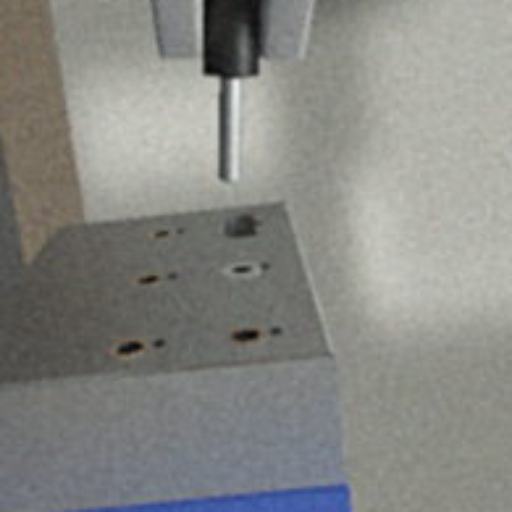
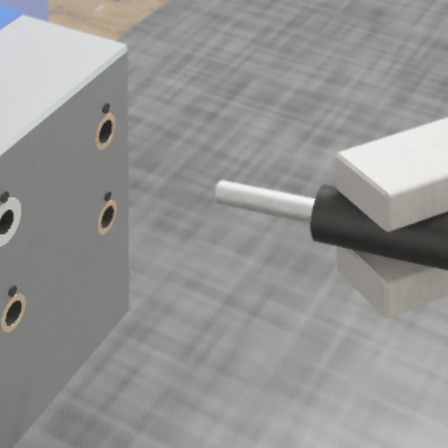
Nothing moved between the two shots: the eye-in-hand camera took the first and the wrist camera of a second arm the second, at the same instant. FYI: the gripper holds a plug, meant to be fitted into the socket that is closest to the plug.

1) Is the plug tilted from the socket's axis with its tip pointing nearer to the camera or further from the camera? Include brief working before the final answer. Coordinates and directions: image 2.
Tip at (217,191)
30 mm back along its center line: (395,228)
If it were straight, that would be at (391,252)
The difference has a component of 1.4 px nearer to the camera
At about 1.18 px/mm, that's 1.4 / 1.18 = 1.2 mm
Its rear end leans asin(1.2 / 30) = 2° that way, so its tip points further from the camera
So: further
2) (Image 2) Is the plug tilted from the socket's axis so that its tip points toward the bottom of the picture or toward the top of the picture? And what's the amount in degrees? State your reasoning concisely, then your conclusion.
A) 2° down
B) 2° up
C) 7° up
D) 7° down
Tip at (217,191)
30 mm back along its center line: (395,228)
If it were straight, that would be at (391,252)
The difference has a component of 24.0 px toward the top of the picture
At about 6.47 px/mm, that's 24.0 / 6.47 = 3.7 mm
Its rear end leans asin(3.7 / 30) = 7° that way, so its tip points toward the bottom of the picture
So: D
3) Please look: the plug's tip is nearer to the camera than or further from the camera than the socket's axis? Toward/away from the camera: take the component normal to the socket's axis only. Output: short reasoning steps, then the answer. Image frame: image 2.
Image 2: tip at (217,191), socket at (105,131)
Image 1: tip at (229,180), socket at (245,335)
Let g be the gap along the axis, d the offset away from image 2's camera, and s the offset downward in image 2
s ≈ 3.7 mm
In image 2 it looks 21.1 mm out along the axis: 0.89 g + 0.45 d = 21.1
In image 1 it looks 25.9 mm out along the axis: 0.89 g - 0.34 d + 0.29 s = 25.9
Solving: g = 26.1 mm, d = -4.7 mm
So: nearer
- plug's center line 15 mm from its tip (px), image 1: (230,92)
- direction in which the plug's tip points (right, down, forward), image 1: [-0.01, 0.95, 0.30]
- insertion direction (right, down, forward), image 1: [0.11, 0.96, 0.26]
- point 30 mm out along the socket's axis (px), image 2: (253,181)
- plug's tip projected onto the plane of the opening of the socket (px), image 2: (88,146)
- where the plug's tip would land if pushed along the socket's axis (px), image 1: (245,320)
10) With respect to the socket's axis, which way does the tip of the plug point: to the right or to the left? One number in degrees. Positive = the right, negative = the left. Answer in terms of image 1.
-7
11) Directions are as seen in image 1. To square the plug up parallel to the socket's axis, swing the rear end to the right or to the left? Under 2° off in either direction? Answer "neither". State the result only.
left
